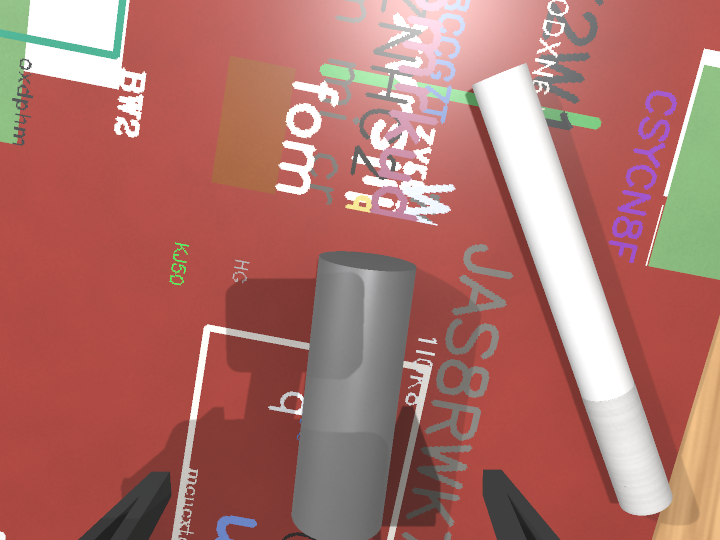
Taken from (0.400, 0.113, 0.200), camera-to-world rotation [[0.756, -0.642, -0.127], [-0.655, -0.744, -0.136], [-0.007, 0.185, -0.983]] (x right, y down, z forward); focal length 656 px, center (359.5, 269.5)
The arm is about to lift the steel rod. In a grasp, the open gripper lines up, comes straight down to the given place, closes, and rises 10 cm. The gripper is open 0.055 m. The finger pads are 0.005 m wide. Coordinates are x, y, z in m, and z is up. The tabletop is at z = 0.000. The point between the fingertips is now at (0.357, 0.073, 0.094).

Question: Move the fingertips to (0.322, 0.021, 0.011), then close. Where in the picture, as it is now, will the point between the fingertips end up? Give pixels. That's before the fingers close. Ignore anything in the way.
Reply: (367, 532)

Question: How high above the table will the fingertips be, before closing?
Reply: 0.011 m

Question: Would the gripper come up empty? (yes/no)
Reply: yes

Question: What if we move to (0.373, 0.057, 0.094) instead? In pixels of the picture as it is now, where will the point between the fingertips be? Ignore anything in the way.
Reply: (452, 489)

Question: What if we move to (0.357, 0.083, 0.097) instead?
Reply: (284, 451)

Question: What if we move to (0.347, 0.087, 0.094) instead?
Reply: (229, 462)

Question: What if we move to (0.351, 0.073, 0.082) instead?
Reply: (305, 472)

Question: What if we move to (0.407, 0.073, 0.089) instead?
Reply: (544, 295)

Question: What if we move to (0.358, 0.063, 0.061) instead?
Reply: (363, 438)
